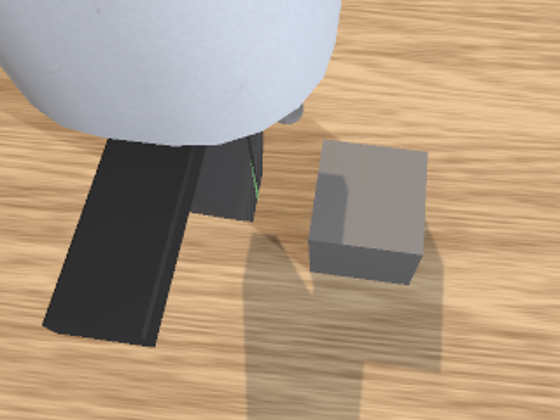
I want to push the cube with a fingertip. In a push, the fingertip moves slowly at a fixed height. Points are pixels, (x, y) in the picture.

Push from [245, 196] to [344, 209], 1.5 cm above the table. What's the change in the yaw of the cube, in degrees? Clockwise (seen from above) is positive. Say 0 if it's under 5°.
0
